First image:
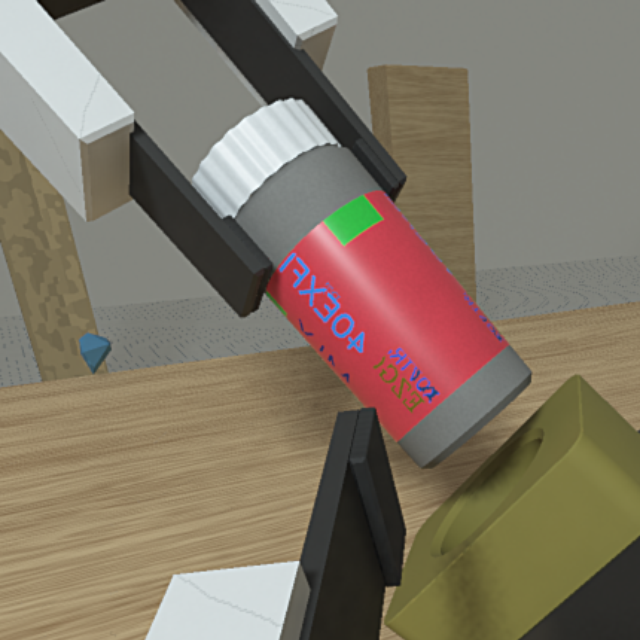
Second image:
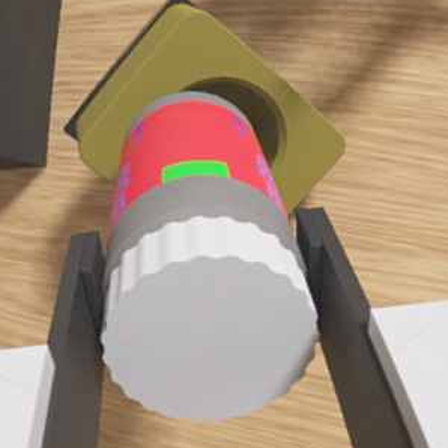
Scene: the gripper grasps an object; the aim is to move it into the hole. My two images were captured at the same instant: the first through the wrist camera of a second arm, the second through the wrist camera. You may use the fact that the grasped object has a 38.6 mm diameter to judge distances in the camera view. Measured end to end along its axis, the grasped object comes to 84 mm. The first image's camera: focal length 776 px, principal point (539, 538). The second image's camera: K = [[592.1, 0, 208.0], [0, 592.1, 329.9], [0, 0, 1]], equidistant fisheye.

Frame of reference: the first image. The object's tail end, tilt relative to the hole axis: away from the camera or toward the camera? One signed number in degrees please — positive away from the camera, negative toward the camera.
6
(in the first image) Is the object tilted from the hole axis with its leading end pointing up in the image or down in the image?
Down
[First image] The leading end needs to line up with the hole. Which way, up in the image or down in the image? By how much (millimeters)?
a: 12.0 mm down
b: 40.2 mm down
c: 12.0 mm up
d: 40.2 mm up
a
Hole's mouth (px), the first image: (485, 491)
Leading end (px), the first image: (480, 425)
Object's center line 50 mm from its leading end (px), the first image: (348, 271)
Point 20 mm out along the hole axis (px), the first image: (427, 441)
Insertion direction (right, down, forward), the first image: [0.72, 0.63, 0.30]
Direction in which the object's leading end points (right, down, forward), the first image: [0.64, 0.74, 0.20]
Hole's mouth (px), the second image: (219, 146)
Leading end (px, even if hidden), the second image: (189, 153)
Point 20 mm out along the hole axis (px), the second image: (237, 168)
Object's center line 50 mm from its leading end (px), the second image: (199, 242)
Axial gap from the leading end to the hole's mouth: 12.1 mm
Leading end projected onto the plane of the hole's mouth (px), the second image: (181, 141)
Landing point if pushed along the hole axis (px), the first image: (514, 456)
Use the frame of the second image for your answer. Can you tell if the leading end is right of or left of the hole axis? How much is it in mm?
Left, 11.9 mm
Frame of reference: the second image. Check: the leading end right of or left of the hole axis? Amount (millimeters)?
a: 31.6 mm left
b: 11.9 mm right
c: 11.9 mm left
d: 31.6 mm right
c
